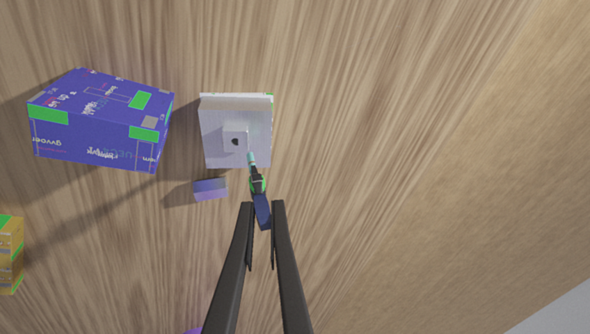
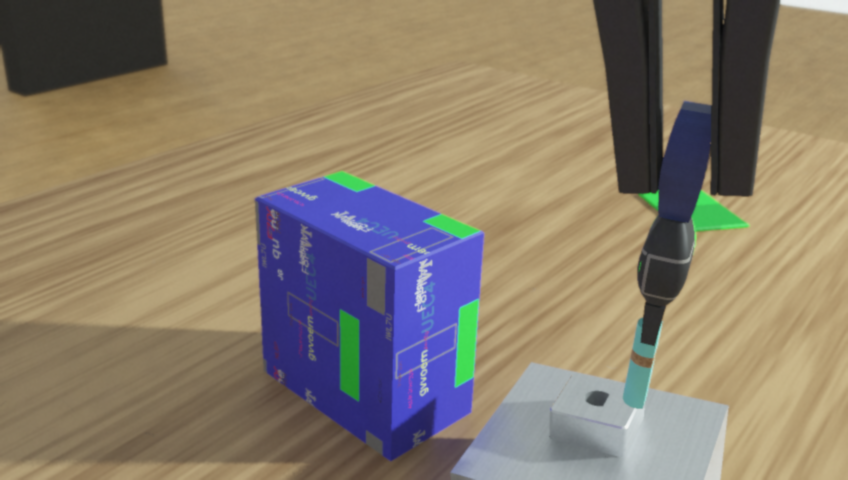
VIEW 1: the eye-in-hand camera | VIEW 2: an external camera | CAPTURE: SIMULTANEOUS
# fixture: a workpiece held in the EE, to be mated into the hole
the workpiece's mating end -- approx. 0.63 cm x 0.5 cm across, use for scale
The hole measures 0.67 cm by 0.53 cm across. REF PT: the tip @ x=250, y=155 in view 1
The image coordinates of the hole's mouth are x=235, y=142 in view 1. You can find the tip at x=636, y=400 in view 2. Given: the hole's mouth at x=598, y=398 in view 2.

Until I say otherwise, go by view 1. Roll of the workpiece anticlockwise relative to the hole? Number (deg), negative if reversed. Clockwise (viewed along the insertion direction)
+5
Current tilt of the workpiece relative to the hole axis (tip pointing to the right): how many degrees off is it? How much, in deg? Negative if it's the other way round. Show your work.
Tip at x=250, y=155
50 mm back along its center line: x=260, y=202
If it were straight, that would be at x=250, y=203
The difference has a component of 10.0 px to the right
At about 1.71 px/mm, that's 10.0 / 1.71 = 5.8 mm
Its rear end leans asin(5.8 / 50) = 7° that way, so its tip points to the left
Final answer: -7
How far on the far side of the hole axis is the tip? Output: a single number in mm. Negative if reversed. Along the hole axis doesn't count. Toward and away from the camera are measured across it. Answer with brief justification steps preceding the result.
View 1: tip at x=250, y=155, hole at x=235, y=142
View 2: tip at x=636, y=400, hole at x=598, y=398
Let g be the gap along the axis, d the offset away from view 1's camera, and s the offset to the right in view 1
s ≈ 11.2 mm
In view 1 it looks 8.7 mm out along the axis: 0.52 g + 0.85 d - 0.05 s = 8.7
In view 2 it looks 0.1 mm out along the axis: 0.83 g - 0.52 d - 0.18 s = 0.1
Solving: g = 6.8 mm, d = 6.7 mm
Final answer: +6.7
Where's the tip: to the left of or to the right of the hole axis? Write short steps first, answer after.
Tip at x=250, y=155, hole at x=235, y=142
Gap along the axis ≈ 6.7 mm
Pushed straight in, it lands at x=250, y=150
Its miss has a component of 15.2 px to the right
Scale that way ≈ 1.36 px/mm
Offset = 15.2 / 1.36 = 11.2 mm
Final answer: Right
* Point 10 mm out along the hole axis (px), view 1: x=234, y=149
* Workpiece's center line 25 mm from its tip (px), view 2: x=656, y=304
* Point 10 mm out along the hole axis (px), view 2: x=599, y=362
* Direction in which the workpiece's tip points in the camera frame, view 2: [-0.06, 0.89, 0.45]
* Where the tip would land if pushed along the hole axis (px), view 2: x=634, y=426
